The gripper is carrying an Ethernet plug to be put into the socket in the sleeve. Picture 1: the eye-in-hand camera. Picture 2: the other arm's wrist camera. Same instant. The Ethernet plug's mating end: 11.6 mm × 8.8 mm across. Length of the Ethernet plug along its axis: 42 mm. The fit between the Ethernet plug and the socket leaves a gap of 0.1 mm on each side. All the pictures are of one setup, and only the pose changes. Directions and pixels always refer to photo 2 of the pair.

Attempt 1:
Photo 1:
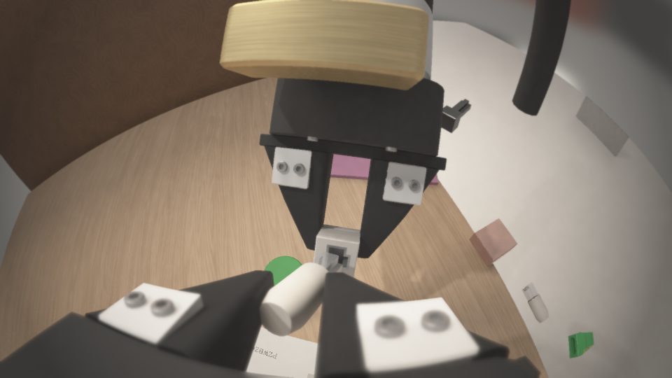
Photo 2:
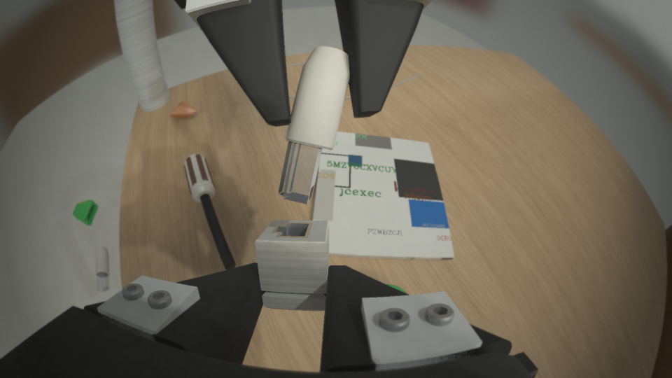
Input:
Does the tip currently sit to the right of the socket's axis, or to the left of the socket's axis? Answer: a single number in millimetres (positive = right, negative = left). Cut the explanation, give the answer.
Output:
1.2
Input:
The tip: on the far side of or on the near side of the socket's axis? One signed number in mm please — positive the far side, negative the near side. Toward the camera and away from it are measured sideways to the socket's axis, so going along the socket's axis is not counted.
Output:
-1.6

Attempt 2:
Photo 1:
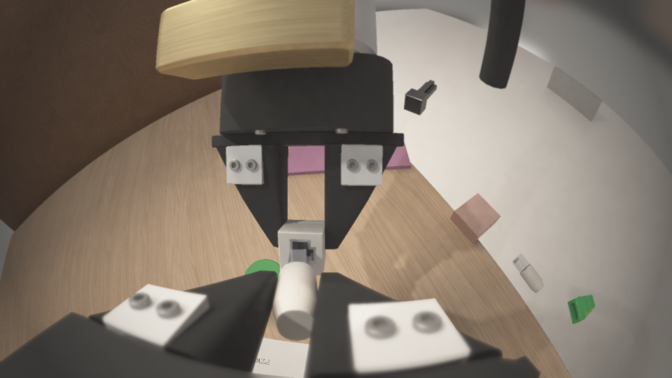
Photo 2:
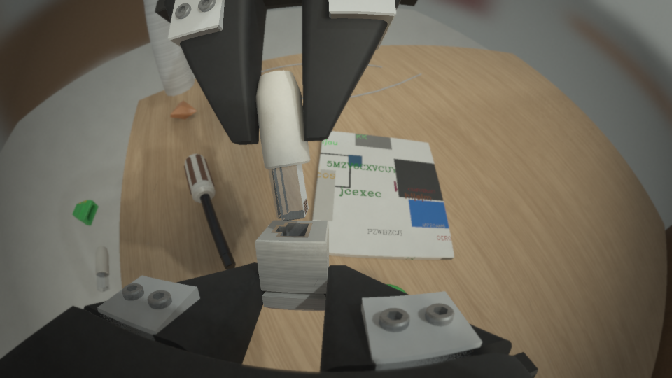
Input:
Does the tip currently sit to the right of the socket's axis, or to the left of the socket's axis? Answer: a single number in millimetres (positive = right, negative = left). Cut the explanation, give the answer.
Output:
0.4
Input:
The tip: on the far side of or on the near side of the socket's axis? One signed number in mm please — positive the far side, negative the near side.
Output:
1.7
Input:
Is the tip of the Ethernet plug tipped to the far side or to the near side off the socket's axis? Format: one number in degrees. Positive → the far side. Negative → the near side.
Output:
-1.9

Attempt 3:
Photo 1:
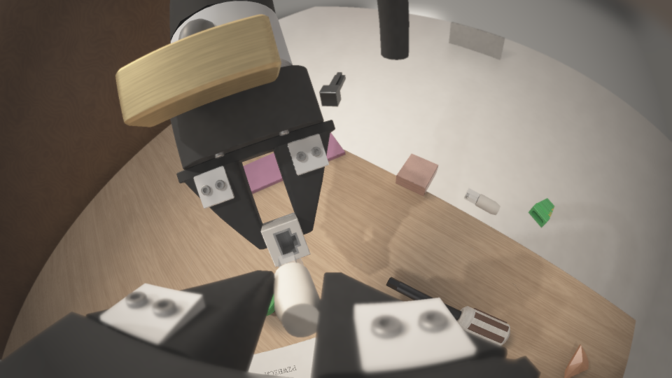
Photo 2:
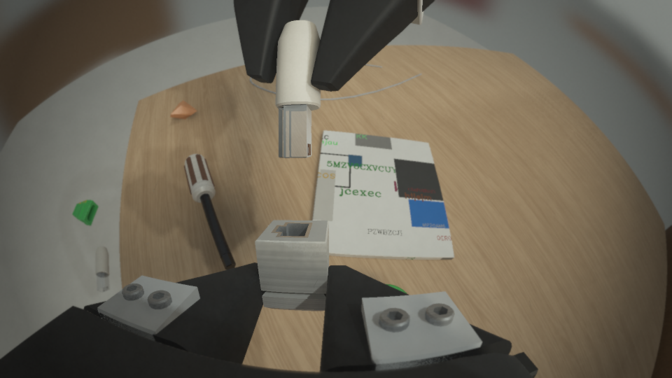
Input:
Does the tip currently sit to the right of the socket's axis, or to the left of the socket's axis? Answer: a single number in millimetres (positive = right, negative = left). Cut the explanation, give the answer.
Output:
1.4
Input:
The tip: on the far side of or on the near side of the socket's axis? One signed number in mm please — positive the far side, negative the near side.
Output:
3.9
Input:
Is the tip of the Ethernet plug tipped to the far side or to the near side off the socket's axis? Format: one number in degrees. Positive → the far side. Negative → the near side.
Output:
0.0

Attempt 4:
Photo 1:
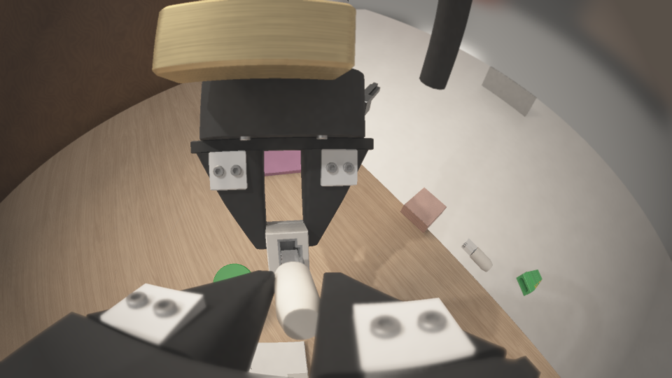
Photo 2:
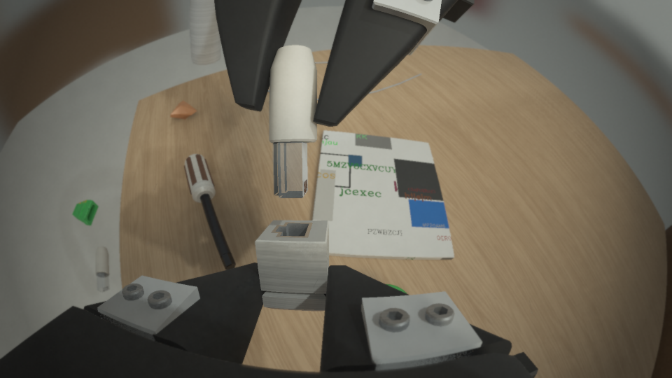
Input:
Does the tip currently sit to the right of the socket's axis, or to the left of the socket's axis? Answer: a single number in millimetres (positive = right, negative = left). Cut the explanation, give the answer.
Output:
0.0
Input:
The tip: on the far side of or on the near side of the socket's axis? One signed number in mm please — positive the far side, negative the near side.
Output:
0.0
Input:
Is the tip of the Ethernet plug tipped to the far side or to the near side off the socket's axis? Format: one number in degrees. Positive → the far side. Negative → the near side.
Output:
-0.1

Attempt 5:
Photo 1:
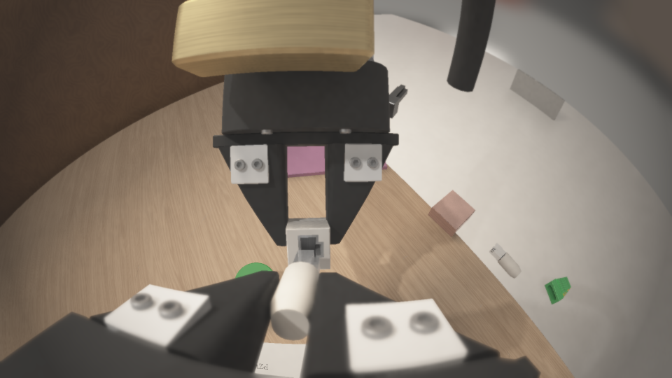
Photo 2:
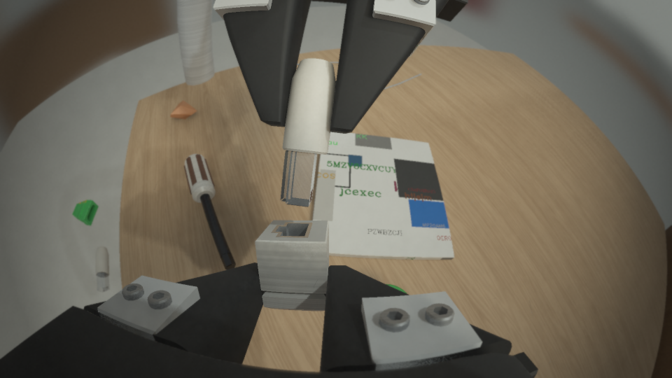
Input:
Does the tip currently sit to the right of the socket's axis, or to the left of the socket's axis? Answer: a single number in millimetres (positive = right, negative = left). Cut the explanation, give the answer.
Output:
1.5
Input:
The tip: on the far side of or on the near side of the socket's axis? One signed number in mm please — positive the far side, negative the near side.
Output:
2.5
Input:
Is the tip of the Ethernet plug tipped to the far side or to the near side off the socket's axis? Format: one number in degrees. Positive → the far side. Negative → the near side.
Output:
-0.1
